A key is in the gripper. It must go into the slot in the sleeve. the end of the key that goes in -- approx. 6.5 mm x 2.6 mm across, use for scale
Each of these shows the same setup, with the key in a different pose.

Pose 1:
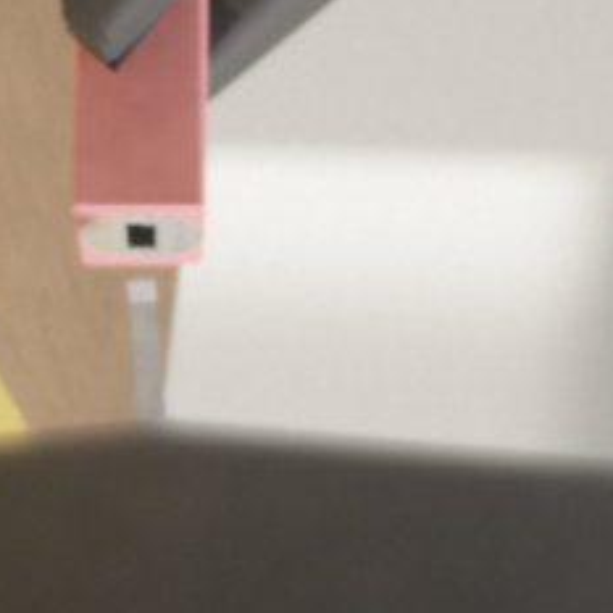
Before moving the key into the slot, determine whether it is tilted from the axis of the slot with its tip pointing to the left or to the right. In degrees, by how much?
5° left
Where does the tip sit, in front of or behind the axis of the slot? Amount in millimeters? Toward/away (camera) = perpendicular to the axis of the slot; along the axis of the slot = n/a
3 mm in front
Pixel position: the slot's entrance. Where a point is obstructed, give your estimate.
(141, 236)
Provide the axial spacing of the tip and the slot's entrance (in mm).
6

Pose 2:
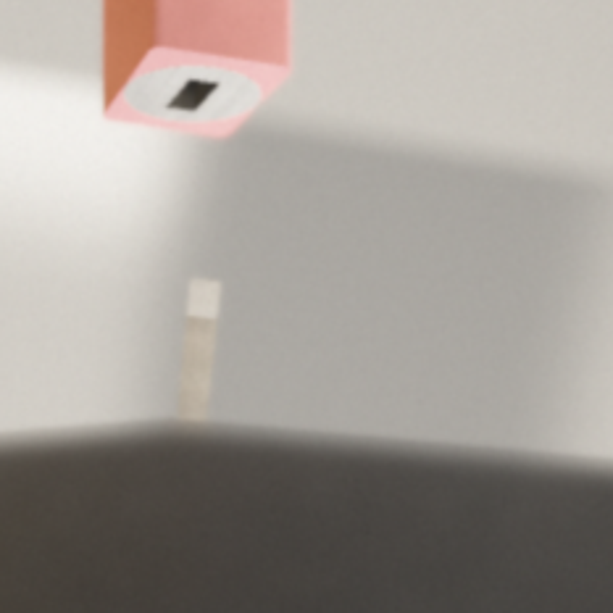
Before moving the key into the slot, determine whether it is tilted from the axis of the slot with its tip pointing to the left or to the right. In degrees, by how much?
6° right
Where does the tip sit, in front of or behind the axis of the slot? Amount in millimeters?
3 mm in front
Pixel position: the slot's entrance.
(192, 95)
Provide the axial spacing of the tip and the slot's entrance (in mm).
18

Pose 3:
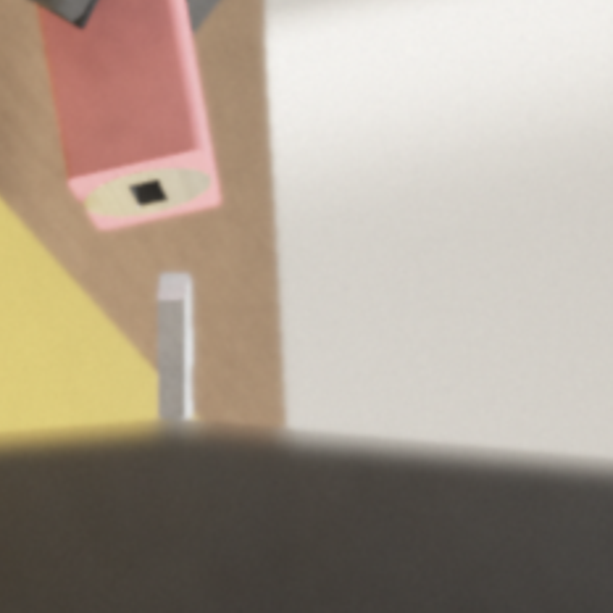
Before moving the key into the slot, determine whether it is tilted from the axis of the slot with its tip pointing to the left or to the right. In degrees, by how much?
10° right
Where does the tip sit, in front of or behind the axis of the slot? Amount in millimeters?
1 mm in front
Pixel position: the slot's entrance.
(148, 192)
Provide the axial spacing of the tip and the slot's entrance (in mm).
9

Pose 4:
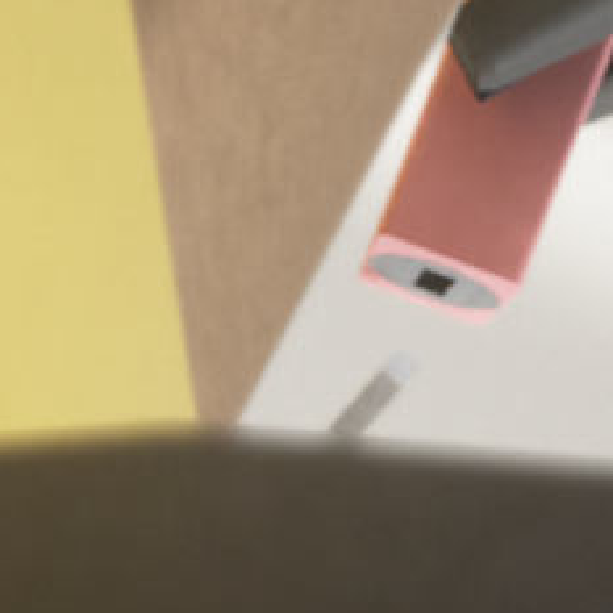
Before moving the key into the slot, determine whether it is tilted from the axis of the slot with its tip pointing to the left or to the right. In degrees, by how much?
21° right
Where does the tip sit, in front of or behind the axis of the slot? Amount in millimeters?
5 mm behind
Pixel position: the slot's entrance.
(433, 282)
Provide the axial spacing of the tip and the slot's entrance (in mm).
6
